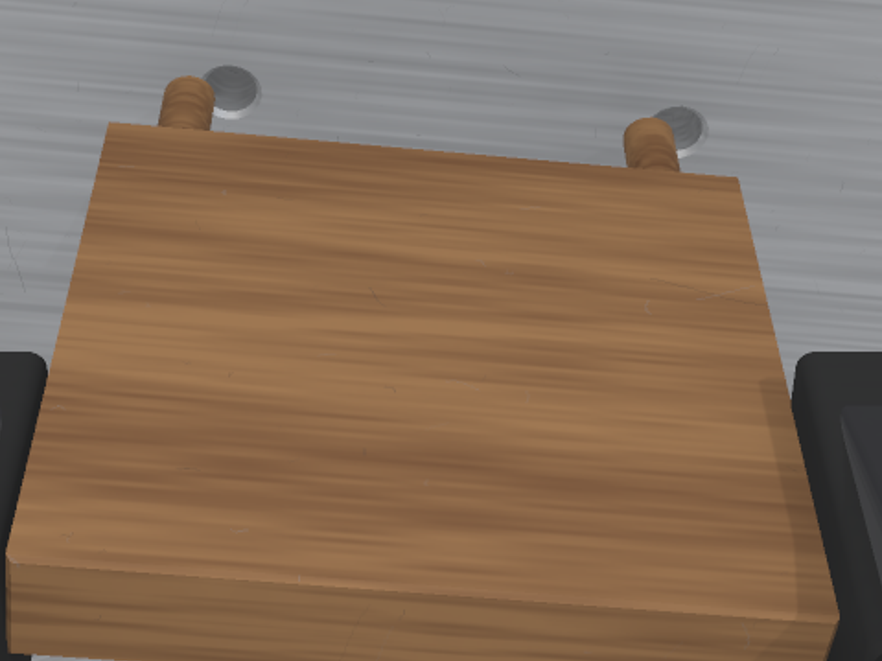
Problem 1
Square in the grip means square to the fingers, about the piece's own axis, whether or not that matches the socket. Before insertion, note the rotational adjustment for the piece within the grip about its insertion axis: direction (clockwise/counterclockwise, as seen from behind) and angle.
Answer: Counterclockwise, 6°

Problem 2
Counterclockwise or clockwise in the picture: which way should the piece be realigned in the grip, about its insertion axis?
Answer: counterclockwise

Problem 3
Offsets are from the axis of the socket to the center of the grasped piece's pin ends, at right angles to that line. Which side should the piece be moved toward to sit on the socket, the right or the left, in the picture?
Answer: right

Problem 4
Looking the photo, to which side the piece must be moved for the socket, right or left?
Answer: Right

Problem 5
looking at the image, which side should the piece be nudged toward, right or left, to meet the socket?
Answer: right

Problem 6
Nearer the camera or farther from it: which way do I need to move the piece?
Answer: Farther from it.
